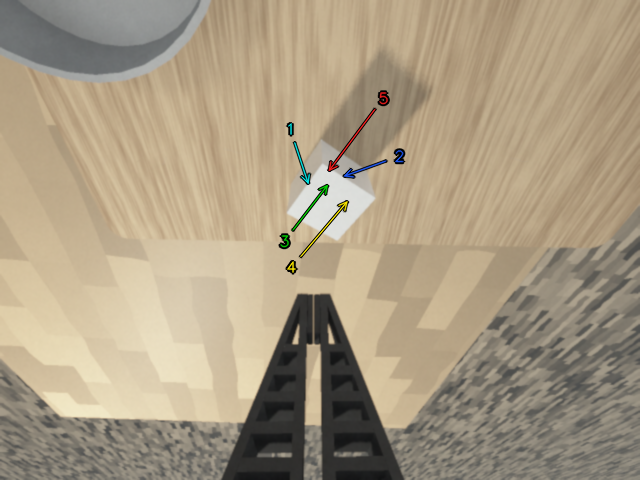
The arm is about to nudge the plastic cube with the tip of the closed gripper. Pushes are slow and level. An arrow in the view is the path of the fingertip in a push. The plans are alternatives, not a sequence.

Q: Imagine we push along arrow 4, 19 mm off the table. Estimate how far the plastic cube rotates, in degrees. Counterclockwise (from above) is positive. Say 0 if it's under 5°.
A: 38

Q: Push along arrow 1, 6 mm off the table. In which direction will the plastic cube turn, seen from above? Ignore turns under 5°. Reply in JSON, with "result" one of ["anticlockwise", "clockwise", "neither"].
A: {"result": "anticlockwise"}

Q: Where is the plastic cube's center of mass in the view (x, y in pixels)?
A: (329, 190)
